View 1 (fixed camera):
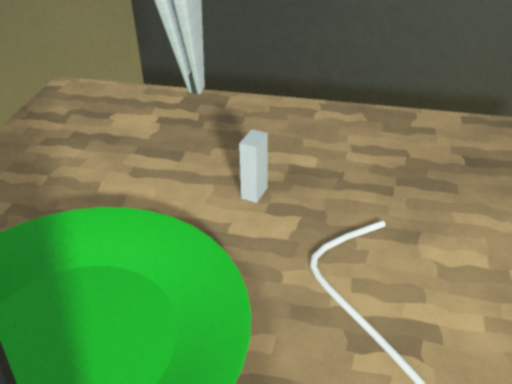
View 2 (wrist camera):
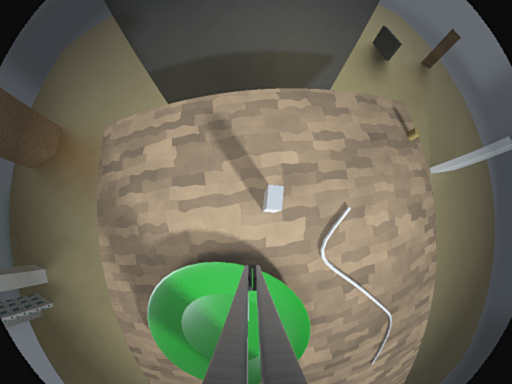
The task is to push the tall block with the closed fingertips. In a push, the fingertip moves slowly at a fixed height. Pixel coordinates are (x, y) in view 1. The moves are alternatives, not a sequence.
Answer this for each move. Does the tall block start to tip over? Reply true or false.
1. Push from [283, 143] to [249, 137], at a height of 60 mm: true
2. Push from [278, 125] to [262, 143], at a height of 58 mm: true
